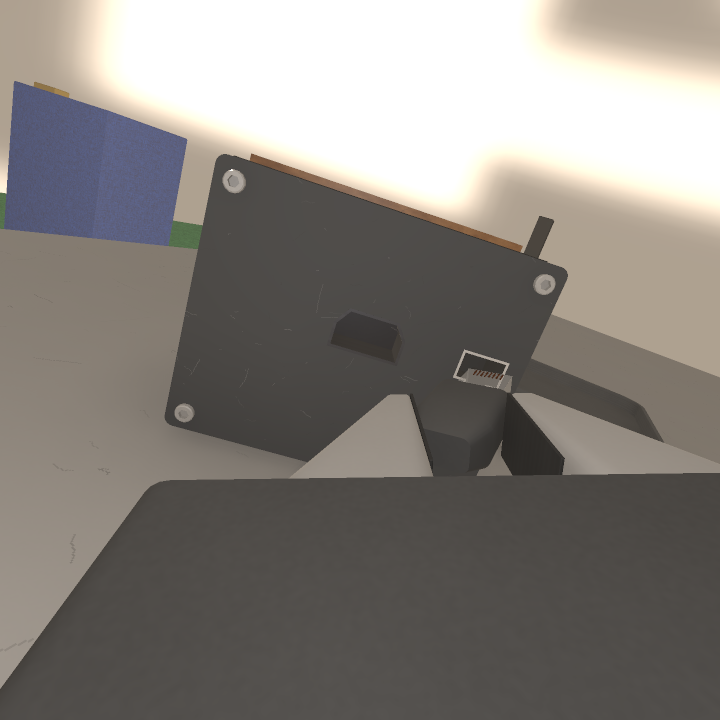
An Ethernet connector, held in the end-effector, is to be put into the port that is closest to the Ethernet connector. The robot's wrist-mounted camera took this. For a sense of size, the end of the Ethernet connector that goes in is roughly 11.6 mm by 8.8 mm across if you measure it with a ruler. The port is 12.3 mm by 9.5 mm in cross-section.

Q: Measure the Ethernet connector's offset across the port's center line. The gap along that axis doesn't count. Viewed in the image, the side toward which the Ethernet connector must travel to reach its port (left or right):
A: Left

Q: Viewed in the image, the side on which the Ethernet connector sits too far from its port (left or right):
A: Right

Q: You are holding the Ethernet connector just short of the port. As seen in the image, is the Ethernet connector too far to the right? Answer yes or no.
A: Yes

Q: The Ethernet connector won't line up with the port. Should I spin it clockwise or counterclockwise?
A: Spin it 18° clockwise.

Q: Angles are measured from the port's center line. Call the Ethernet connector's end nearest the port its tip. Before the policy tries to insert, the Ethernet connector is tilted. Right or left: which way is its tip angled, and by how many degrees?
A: Right, 30 degrees

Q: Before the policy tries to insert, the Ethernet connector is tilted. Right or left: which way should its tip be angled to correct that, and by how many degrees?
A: Left, 30 degrees

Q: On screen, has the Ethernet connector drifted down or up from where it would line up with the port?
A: Down

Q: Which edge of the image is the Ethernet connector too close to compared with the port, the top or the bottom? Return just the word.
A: bottom

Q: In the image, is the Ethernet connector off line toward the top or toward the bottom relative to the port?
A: Toward the bottom

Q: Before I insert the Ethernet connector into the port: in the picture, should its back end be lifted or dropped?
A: Lifted

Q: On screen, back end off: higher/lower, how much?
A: Lower, 3°

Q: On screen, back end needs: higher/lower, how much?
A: Higher, 3°
